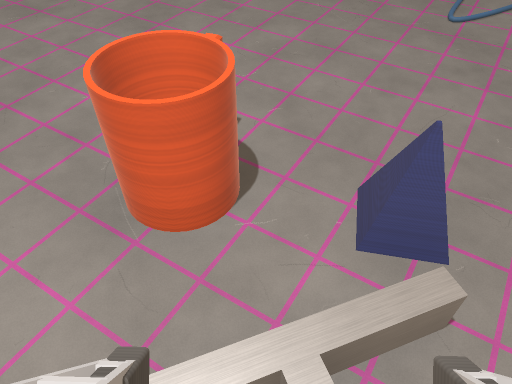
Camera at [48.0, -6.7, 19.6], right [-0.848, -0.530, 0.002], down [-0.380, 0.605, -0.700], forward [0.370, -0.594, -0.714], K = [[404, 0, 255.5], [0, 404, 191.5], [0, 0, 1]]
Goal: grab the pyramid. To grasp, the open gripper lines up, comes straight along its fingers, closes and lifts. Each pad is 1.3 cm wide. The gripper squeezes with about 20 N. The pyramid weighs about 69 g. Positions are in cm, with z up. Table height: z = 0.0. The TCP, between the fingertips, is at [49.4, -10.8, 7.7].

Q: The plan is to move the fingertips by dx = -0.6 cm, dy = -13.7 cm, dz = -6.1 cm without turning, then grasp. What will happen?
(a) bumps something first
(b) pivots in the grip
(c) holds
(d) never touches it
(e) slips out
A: c

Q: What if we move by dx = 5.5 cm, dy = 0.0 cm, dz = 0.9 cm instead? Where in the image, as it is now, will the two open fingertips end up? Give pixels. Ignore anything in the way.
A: [15, 270] and [264, 276]

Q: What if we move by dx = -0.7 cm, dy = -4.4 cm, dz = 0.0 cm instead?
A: [253, 274] and [488, 280]
